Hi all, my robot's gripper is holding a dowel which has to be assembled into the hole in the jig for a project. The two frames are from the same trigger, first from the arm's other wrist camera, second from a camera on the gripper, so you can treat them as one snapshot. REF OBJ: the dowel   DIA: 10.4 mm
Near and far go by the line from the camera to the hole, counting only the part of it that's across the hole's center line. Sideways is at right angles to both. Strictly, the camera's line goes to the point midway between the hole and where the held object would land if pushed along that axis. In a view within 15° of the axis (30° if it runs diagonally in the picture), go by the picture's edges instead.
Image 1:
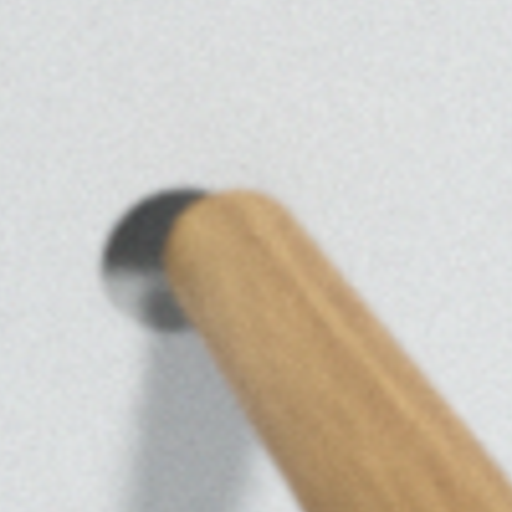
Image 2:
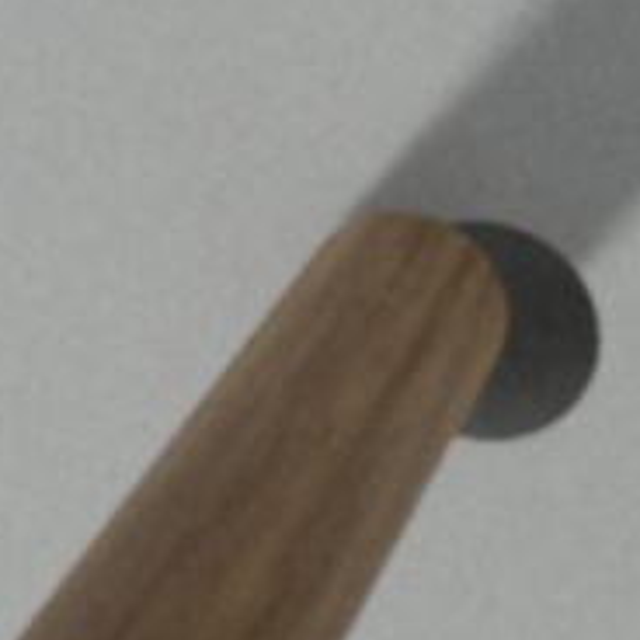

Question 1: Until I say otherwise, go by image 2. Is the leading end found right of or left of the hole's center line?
Left

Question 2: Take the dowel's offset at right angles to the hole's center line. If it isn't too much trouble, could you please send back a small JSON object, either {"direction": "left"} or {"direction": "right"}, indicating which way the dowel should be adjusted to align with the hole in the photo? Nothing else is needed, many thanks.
{"direction": "right"}

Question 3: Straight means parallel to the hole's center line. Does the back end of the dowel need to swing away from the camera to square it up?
No

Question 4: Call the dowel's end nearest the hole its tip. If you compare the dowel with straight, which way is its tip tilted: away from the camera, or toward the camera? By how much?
Toward the camera, 2 degrees

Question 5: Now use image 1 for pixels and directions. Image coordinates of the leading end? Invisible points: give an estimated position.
[230, 249]

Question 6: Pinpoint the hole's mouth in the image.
[178, 260]

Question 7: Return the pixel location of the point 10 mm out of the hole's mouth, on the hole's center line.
[206, 310]

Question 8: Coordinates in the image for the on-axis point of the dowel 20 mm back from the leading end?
[298, 345]

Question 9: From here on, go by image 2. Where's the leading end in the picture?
[407, 301]

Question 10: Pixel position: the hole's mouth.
[482, 332]

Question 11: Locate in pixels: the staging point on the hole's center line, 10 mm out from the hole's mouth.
[448, 392]

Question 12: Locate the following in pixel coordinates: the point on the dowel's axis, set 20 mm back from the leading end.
[319, 437]

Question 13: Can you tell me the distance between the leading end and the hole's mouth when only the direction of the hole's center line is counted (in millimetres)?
0

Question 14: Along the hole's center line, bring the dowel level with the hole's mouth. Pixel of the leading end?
[408, 300]

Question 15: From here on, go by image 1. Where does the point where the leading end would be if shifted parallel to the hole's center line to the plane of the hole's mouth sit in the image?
[230, 248]

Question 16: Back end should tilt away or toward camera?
away

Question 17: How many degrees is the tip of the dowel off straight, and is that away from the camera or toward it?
2°, away from the camera
